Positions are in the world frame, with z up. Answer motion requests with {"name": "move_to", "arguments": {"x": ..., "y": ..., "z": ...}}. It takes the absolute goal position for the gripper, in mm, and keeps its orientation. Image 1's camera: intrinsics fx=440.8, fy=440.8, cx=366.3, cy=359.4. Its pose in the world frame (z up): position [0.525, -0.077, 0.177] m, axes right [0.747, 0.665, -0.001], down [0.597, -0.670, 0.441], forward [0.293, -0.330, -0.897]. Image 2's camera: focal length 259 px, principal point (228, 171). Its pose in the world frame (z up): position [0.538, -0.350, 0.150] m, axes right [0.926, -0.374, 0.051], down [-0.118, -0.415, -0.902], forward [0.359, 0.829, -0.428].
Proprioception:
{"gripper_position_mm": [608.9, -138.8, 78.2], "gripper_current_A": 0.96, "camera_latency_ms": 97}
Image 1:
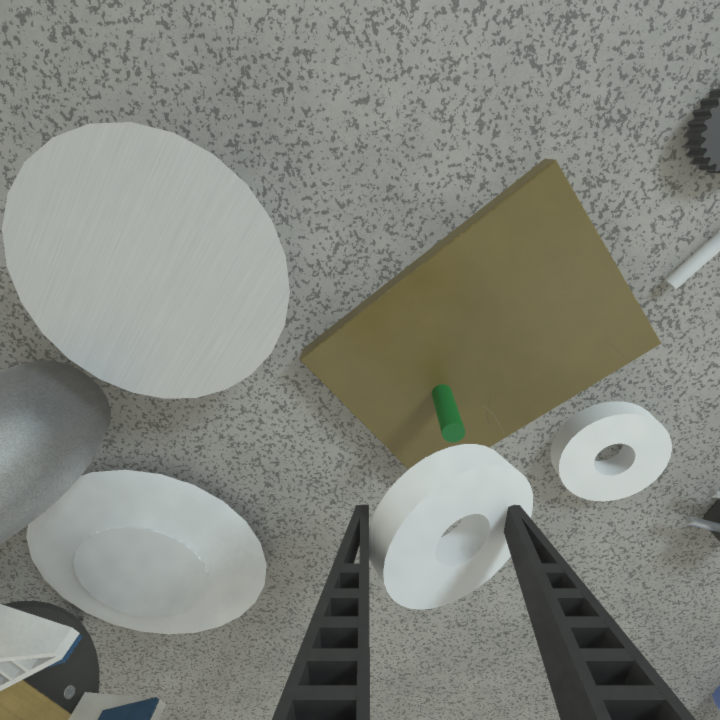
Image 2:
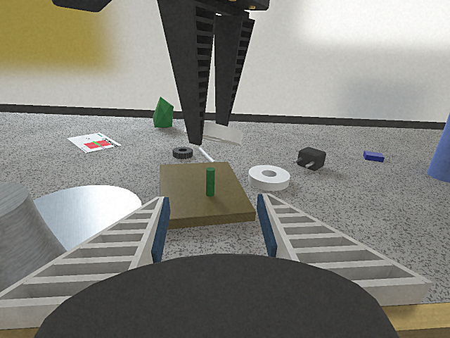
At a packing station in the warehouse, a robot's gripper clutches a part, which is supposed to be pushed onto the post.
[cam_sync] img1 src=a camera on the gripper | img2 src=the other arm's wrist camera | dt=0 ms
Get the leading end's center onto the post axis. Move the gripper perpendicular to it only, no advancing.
{"name": "move_to", "arguments": {"x": 611.6, "y": -128.1, "z": 78.2}}
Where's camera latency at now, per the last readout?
97 ms
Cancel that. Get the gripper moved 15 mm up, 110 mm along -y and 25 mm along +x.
{"name": "move_to", "arguments": {"x": 633.9, "y": -248.8, "z": 93.2}}
